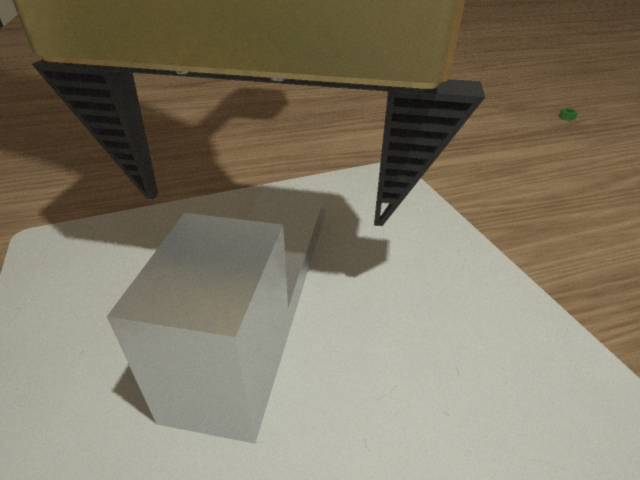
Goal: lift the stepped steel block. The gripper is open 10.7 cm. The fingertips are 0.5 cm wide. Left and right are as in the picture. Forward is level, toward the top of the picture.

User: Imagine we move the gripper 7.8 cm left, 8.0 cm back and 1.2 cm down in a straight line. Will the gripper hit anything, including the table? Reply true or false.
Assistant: true
